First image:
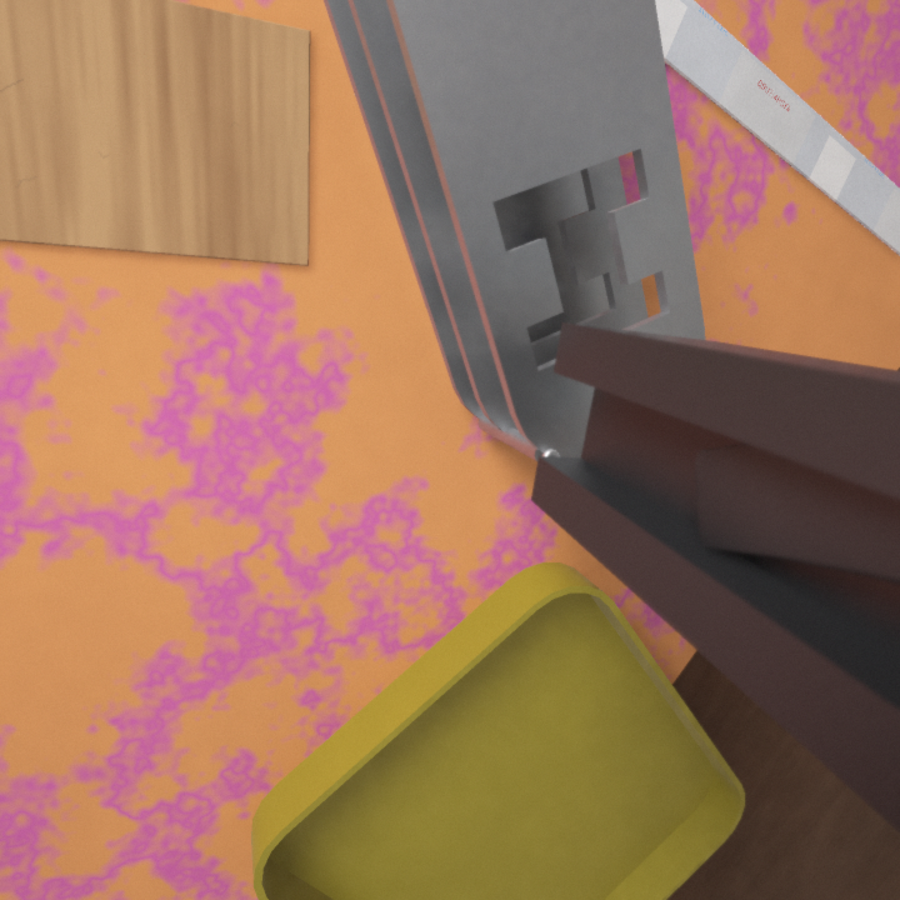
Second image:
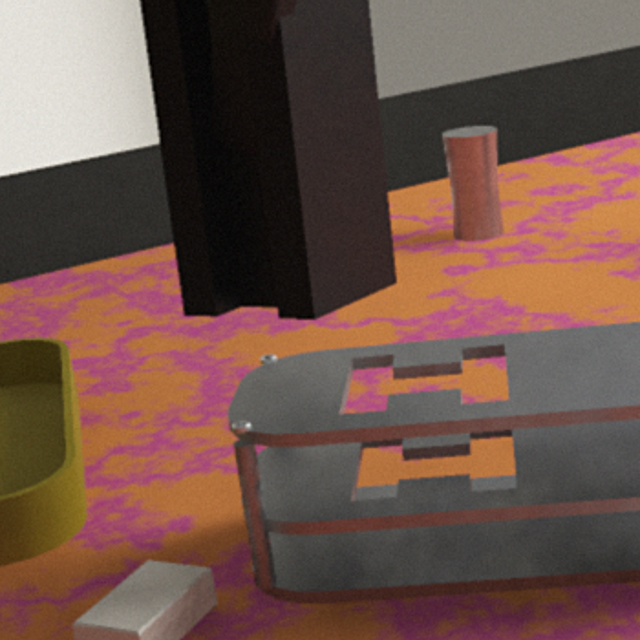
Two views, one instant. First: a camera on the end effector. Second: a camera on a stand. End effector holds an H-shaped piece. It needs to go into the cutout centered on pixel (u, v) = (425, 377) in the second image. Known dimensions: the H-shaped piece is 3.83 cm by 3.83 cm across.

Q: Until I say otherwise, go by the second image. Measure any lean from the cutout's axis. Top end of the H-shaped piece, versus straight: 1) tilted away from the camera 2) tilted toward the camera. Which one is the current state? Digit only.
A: 1
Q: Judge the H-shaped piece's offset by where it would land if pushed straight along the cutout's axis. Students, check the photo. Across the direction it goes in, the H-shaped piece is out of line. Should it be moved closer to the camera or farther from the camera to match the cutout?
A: Closer
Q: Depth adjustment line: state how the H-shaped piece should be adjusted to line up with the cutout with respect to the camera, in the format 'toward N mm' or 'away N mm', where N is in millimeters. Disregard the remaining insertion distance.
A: toward 15.3 mm
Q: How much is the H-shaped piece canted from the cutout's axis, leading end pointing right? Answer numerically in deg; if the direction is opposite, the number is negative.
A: -1
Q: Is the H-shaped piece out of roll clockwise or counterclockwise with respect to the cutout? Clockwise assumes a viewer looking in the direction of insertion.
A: clockwise
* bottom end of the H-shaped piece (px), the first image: [624, 420]
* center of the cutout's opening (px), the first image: [588, 262]
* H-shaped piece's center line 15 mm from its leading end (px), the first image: [667, 438]
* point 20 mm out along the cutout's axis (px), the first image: [644, 258]
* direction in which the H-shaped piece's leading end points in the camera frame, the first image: [-0.27, -0.29, 0.92]
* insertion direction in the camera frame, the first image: [-0.34, -0.26, 0.90]
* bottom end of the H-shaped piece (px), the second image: [292, 299]
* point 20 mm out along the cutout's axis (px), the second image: [417, 298]
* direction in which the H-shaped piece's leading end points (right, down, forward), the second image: [0.11, 0.96, 0.26]
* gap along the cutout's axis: 0.0193 m
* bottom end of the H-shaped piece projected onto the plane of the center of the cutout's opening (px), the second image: [302, 372]
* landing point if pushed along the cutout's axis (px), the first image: [576, 404]
